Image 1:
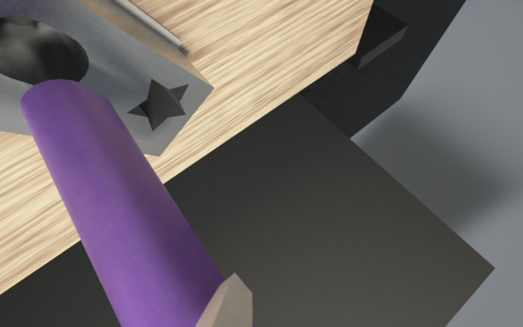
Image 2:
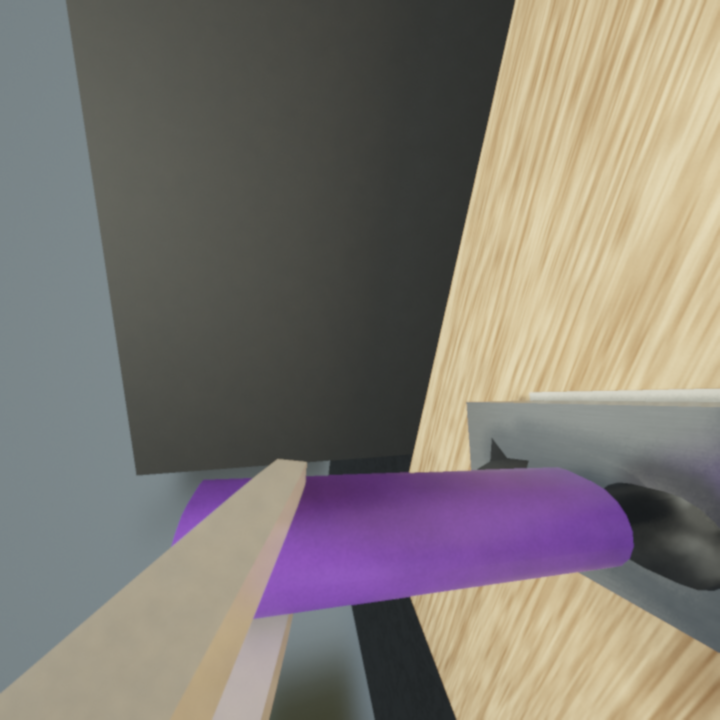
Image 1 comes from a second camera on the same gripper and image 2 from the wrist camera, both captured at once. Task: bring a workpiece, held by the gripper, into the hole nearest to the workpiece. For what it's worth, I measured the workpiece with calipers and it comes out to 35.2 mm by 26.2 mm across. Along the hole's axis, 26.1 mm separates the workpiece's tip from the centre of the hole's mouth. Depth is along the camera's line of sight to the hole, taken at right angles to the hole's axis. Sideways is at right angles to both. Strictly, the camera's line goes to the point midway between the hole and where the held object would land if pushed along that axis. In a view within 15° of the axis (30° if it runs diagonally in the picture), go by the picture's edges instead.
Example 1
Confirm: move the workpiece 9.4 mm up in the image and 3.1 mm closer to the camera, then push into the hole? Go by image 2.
Not yet. That move goes the wrong way. Swing the workpiece's back end 3° down in the image, pivoting on its tip. Twist it 11° counterclockwise, as seen from its back end. Move the workpiece 9.4 mm down in the image and 3.1 mm closer to the camera. Then slide it straight in.

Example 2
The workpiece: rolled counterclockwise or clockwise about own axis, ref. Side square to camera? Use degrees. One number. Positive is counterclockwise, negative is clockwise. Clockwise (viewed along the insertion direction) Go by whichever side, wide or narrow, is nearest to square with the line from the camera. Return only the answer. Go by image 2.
-34
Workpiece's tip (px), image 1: [71, 110]
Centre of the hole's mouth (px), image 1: [40, 57]
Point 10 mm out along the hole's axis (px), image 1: [47, 69]
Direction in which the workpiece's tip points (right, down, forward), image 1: [-0.61, -0.73, 0.31]
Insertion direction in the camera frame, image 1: [-0.62, -0.70, 0.37]
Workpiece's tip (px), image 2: [576, 512]
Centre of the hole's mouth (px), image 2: [653, 530]
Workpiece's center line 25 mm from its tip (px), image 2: [517, 516]
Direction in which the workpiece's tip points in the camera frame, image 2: [0.97, 0.07, 0.23]
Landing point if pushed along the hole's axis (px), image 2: [626, 503]
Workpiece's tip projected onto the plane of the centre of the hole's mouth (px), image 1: [52, 75]

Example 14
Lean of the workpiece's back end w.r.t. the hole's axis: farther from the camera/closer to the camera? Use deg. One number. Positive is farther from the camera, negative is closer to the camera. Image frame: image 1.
4

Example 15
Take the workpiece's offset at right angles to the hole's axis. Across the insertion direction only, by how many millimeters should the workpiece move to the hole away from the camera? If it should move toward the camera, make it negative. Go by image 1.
-9.9 mm

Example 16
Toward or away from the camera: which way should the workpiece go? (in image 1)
Toward the camera
